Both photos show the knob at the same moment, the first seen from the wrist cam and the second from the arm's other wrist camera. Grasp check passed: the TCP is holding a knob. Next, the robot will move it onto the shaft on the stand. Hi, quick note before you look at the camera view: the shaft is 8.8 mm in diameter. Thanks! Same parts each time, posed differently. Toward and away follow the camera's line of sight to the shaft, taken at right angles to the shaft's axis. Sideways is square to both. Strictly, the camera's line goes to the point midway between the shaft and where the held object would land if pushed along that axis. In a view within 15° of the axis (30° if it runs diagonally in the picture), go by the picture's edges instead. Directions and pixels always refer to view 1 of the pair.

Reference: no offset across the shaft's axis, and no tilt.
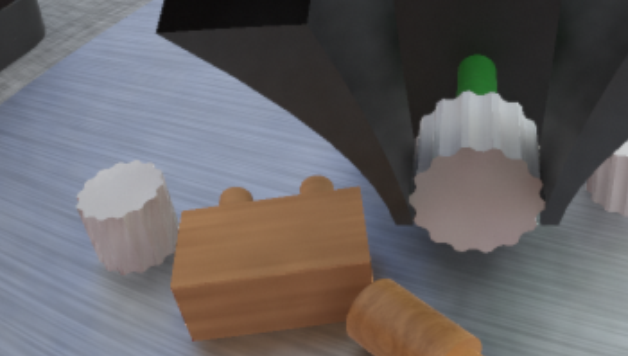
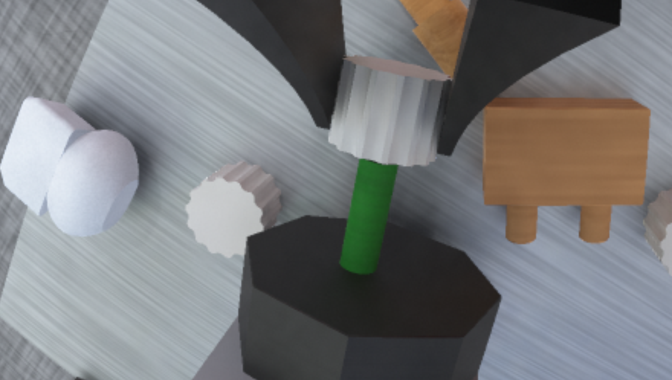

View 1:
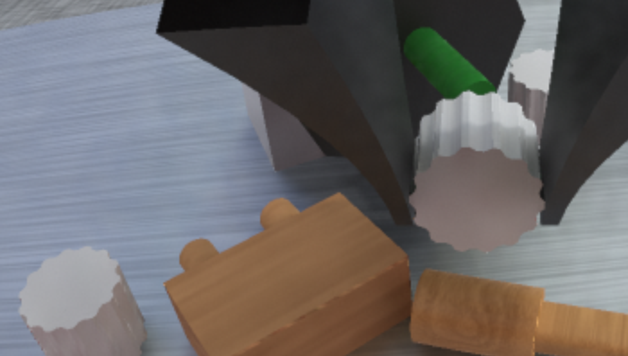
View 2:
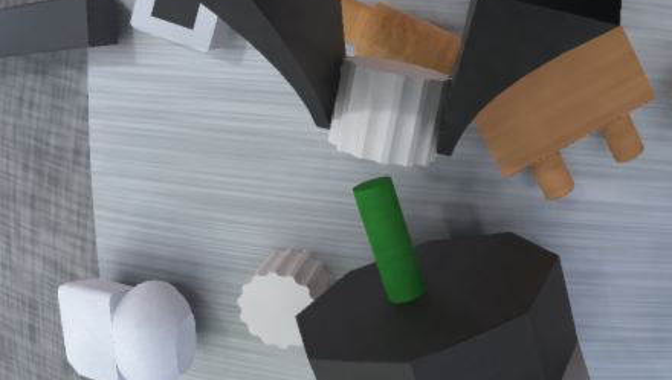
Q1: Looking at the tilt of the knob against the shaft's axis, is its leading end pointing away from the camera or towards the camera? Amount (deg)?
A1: away, 18°
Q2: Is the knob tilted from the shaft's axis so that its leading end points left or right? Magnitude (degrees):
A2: right, 22°
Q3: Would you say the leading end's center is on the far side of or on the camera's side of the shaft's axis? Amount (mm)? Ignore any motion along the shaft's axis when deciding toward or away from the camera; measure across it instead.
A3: far side, 2.8 mm
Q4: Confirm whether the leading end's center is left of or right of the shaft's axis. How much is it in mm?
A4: left, 6.0 mm
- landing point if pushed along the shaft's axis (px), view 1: [463, 128]

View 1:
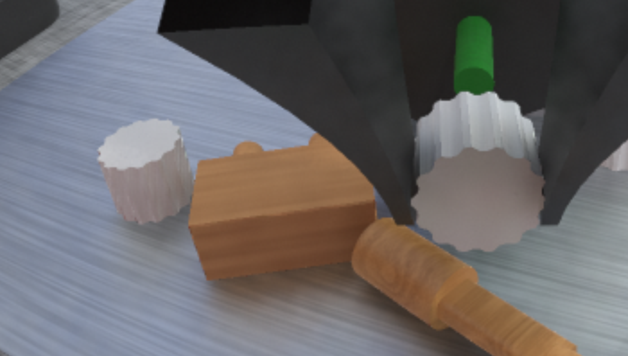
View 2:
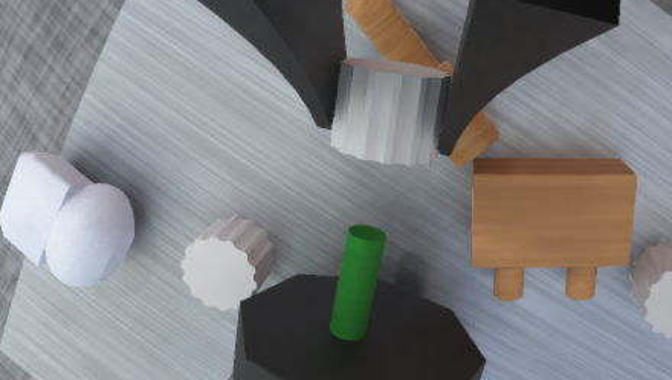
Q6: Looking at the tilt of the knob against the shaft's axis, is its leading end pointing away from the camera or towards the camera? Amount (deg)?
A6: 0°
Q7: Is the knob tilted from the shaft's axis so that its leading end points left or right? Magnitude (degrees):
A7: left, 3°
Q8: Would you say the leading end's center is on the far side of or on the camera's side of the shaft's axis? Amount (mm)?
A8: far side, 2.0 mm
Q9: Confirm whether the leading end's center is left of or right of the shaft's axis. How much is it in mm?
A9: right, 0.1 mm
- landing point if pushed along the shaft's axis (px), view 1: [474, 92]

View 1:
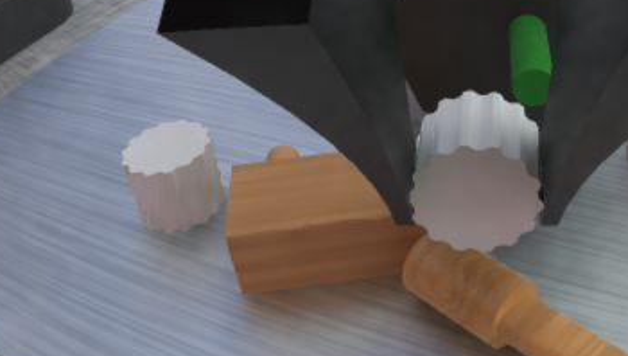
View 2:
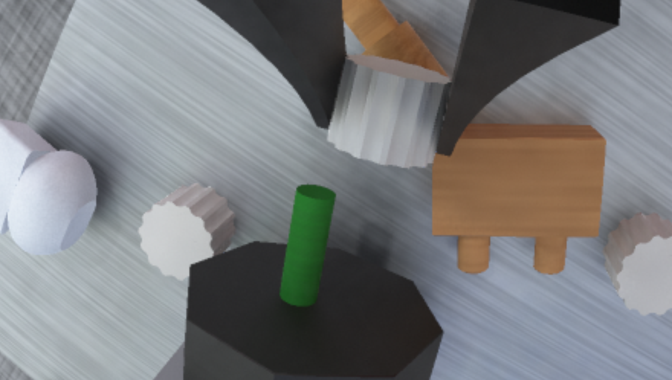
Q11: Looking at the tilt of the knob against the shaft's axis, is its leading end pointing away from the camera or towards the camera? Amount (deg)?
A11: away, 1°
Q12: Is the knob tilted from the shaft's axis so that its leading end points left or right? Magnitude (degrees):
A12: right, 2°
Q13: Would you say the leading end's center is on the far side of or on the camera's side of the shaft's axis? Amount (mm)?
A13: far side, 5.5 mm
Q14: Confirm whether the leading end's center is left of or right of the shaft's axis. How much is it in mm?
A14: left, 11.6 mm
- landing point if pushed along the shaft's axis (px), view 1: [479, 113]

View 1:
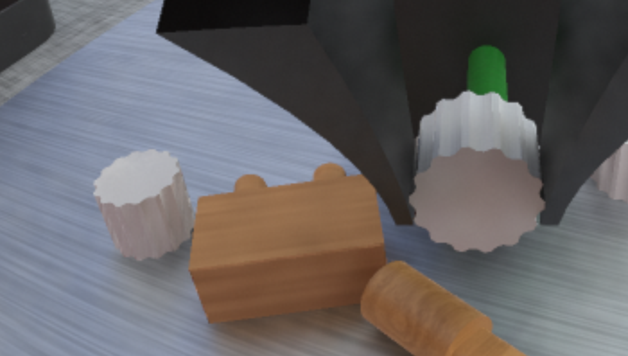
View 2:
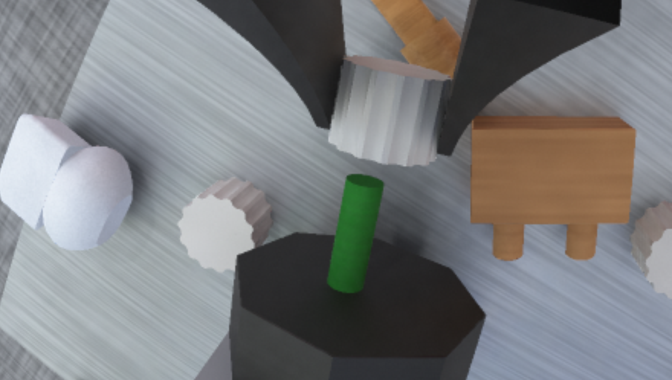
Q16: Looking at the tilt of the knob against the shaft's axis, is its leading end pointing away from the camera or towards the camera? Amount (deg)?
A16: 0°
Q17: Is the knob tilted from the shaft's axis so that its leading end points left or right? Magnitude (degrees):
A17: 0°
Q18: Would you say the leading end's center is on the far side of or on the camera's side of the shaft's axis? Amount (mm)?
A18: camera's side, 0.7 mm
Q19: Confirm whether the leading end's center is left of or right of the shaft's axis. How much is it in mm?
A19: left, 2.2 mm
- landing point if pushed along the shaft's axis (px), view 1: [477, 120]
